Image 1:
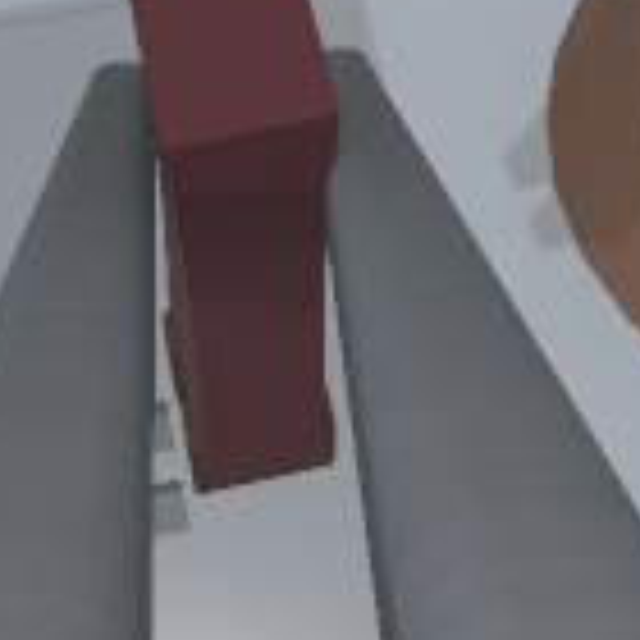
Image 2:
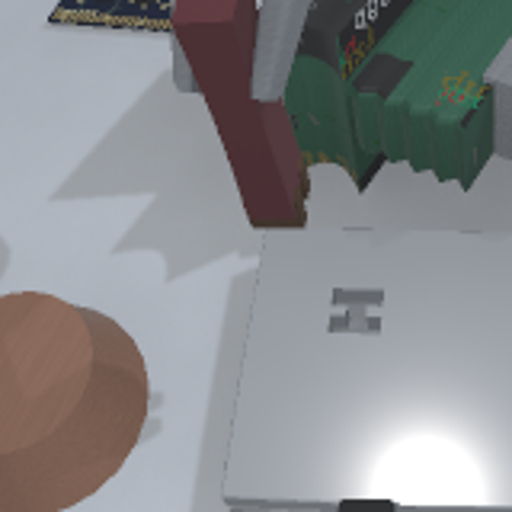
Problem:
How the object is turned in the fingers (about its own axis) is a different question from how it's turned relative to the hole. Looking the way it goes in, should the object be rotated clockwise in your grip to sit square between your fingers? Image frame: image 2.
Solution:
Yes

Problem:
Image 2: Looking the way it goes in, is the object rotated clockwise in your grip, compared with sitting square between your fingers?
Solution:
No

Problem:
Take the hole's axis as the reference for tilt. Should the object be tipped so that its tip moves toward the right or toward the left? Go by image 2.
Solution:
Its tip should move toward the left.

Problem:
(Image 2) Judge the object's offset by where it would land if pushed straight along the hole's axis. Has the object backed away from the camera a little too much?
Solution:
Yes

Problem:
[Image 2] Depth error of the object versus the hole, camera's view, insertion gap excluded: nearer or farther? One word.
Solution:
farther

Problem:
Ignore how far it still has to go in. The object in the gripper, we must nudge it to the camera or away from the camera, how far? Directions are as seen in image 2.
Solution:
To the camera, 7 mm.

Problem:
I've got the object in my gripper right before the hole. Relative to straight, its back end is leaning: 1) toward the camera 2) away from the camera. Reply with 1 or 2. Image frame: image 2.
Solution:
1

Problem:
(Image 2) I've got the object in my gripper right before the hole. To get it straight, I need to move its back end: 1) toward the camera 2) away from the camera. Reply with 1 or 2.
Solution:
2

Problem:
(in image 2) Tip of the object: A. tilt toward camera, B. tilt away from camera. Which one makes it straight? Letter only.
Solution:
A

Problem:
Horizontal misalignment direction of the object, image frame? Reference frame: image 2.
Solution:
left
